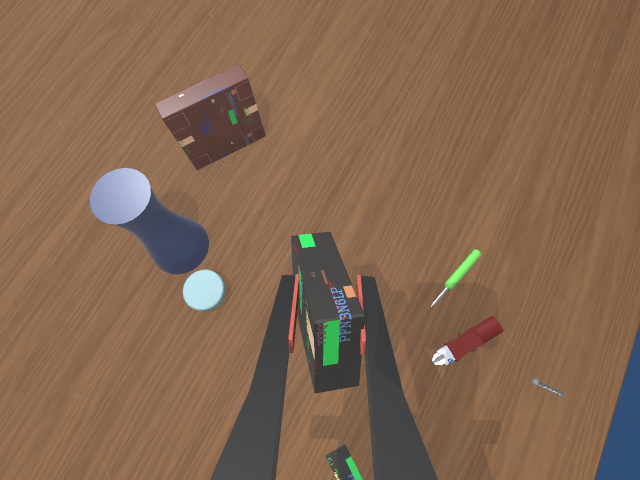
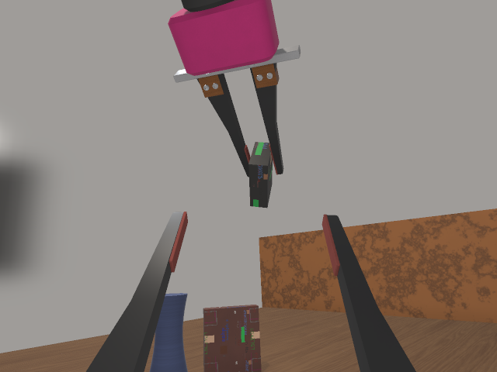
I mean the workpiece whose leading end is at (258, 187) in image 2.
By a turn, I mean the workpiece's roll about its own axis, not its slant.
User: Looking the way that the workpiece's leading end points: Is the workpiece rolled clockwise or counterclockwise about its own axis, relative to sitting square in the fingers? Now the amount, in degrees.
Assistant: Counterclockwise, 13.1 degrees
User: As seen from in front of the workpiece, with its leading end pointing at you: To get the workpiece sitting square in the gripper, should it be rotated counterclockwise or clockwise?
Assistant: Counterclockwise
